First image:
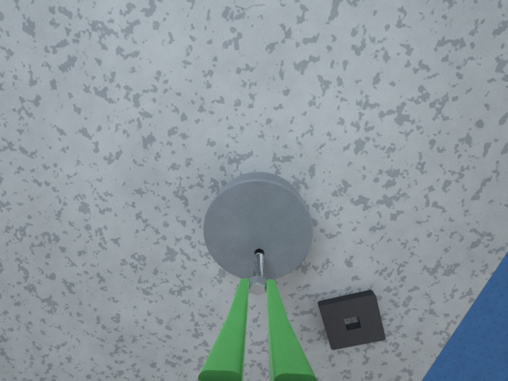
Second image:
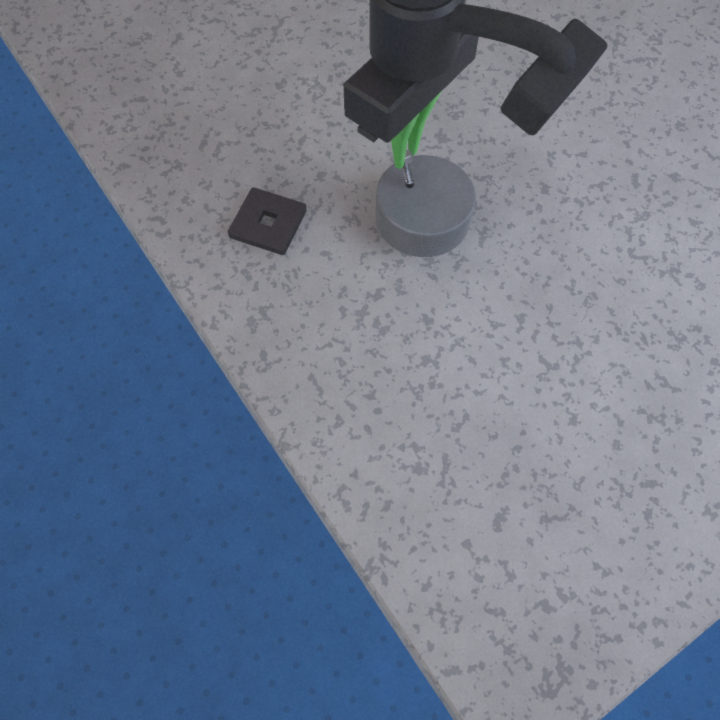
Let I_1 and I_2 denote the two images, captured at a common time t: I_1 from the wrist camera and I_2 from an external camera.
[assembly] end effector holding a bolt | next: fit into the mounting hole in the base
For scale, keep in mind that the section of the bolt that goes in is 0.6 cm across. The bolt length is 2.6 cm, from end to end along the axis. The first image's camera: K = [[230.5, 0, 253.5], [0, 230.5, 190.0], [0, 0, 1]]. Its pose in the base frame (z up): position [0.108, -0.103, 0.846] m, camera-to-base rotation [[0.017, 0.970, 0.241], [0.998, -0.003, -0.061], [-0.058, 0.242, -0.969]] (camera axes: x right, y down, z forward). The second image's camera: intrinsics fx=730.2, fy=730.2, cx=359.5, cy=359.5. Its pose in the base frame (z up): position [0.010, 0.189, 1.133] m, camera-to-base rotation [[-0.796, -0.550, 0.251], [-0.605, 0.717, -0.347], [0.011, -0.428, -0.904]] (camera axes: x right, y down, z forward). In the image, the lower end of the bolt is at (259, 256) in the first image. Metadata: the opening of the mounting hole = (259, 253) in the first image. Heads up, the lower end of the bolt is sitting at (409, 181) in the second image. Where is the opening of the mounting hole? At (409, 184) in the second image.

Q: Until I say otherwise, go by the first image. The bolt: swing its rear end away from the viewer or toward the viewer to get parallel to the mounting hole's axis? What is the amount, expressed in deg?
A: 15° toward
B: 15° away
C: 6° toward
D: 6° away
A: A
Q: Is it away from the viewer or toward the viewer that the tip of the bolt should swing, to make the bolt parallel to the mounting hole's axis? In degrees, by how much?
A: 15° away
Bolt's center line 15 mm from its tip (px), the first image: (258, 274)
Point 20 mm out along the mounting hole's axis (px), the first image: (258, 270)
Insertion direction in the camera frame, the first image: [0.06, -0.24, 0.97]
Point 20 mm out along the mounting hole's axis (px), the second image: (411, 166)
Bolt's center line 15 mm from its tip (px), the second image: (406, 165)
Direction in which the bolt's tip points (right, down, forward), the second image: [0.20, 0.56, 0.81]
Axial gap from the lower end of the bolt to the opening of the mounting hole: 3.2 mm
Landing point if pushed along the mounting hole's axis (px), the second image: (409, 184)
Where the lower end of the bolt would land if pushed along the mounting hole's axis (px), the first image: (259, 253)
